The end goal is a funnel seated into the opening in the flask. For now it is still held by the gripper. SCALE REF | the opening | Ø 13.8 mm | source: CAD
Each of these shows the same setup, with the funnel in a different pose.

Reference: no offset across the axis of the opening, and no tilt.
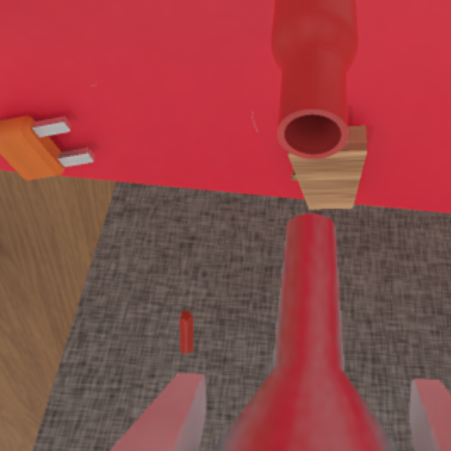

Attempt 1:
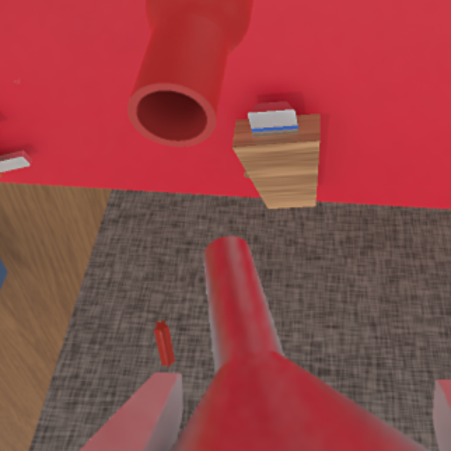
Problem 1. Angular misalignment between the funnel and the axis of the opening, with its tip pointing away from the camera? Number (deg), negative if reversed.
17
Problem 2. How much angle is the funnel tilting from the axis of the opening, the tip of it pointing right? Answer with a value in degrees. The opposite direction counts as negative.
-12
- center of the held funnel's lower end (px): (226, 254)
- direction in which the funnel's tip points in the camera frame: [-0.25, -0.52, 0.82]

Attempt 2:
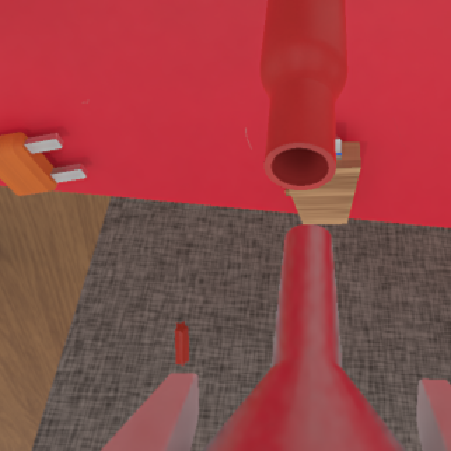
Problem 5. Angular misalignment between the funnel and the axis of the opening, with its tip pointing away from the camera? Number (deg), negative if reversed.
8
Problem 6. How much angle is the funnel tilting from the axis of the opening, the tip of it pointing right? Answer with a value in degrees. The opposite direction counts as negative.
0
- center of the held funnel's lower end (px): (308, 240)
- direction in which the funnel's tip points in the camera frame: [0.01, -0.63, 0.78]

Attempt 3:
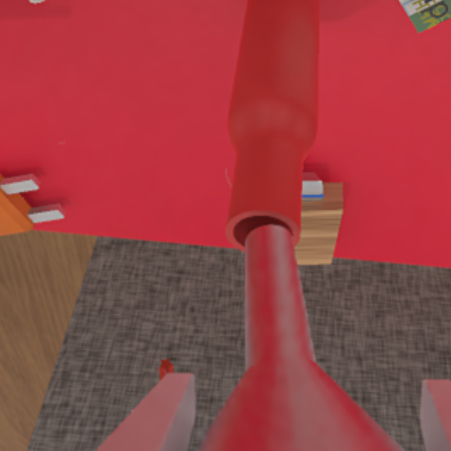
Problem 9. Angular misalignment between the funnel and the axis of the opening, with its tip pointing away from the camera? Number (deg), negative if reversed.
7
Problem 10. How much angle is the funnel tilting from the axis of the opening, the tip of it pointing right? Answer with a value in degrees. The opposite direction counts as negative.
-7
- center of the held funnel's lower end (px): (269, 241)
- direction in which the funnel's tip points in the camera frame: [-0.12, -0.62, 0.78]
